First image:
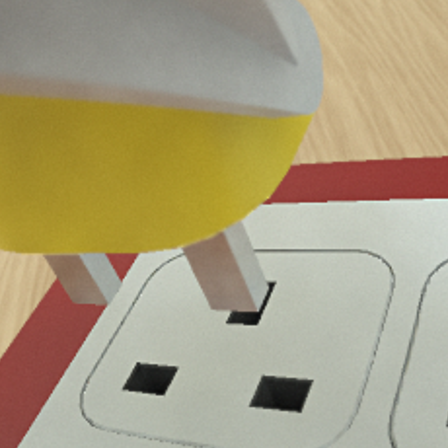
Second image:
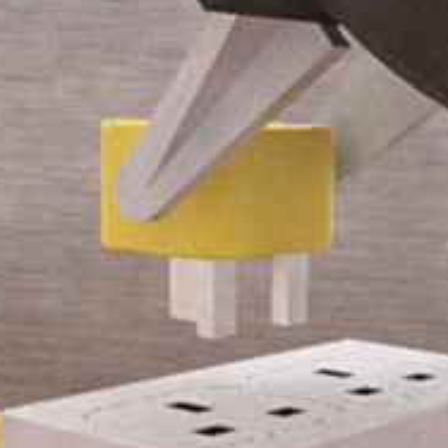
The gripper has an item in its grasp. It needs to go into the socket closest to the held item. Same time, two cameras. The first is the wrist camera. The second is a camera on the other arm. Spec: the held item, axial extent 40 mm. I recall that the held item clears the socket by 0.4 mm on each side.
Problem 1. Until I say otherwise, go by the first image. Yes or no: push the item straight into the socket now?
Yes. It's lined up and straight, so slide it straight in.
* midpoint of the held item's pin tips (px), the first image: [193, 249]
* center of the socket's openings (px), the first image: [235, 337]
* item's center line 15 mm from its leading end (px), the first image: [151, 161]
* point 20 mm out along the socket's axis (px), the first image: [190, 240]
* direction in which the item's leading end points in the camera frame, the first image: [0.42, 0.73, 0.53]
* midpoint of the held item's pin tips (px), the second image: [218, 324]
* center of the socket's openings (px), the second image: [216, 413]
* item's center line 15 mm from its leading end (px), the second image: [218, 250]
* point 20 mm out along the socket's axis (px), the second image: [217, 316]
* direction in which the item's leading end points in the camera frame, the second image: [-0.03, 0.98, 0.21]
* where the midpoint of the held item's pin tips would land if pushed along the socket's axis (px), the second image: [217, 413]
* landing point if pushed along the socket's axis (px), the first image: [234, 338]
